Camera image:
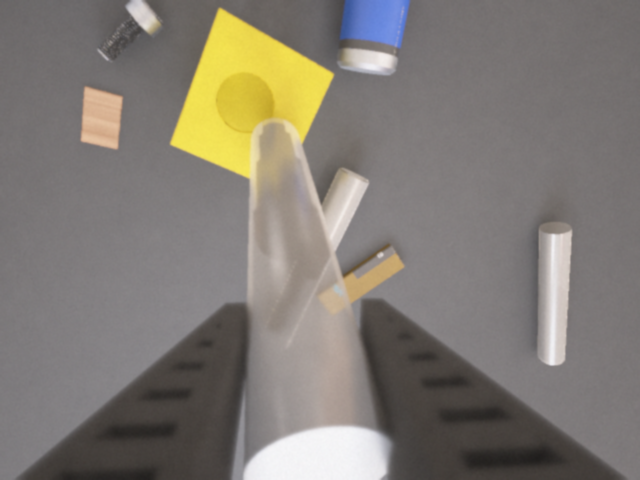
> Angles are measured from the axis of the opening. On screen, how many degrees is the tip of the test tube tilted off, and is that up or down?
11°, up
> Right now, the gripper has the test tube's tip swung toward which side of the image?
Right
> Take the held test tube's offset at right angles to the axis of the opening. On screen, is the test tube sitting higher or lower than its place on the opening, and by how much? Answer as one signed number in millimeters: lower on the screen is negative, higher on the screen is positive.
-13.9 mm
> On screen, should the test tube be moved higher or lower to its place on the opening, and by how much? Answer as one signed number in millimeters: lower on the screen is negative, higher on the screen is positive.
+13.9 mm
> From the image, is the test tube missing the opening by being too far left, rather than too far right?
No
